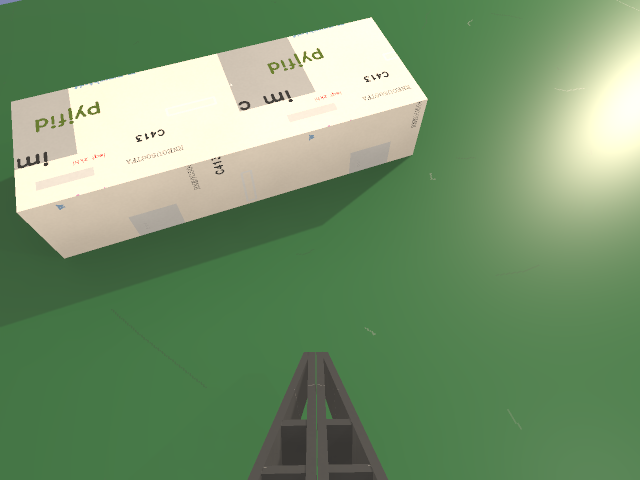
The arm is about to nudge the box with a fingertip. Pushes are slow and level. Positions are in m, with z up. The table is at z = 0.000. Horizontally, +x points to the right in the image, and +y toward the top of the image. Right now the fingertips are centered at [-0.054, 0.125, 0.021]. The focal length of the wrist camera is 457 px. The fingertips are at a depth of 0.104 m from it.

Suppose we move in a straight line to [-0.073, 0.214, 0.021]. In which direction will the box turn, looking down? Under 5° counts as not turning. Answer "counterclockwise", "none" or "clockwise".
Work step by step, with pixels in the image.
The push goes from [315, 369] to [257, 94].
In the image, it goes mostly up.
The center of mass is at [227, 130]. Projected to the push's height, it's at [223, 112].
The push's line passes right of the center of mass.
Pushing up, right of the center of mass, turns it counterclockwise.
Answer: counterclockwise

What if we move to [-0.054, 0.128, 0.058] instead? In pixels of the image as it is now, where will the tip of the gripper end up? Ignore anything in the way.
[315, 291]
